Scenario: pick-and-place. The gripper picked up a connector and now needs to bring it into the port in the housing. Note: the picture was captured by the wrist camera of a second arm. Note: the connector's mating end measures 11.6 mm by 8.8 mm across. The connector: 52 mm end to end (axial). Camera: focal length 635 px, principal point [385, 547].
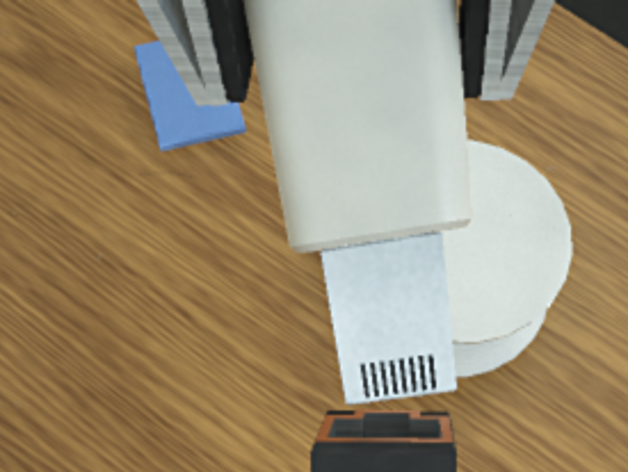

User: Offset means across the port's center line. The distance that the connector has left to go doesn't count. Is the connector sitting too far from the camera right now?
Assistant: Yes
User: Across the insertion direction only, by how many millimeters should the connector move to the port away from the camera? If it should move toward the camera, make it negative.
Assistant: -2 mm
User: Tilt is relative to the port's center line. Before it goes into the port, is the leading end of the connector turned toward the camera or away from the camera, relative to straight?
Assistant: toward
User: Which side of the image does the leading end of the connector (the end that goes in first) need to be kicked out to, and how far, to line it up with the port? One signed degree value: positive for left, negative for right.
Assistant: 8°
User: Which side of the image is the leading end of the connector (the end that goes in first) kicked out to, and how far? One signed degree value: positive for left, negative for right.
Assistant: -8°
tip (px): [402, 391]
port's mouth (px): [385, 428]
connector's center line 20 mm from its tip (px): [374, 182]
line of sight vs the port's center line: 72°
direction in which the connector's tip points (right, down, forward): [0.14, 0.89, 0.42]
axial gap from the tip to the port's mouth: 0.4 cm
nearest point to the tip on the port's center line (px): [385, 396]
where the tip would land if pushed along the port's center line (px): [401, 423]
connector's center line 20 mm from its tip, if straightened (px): [404, 179]
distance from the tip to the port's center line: 0.3 cm
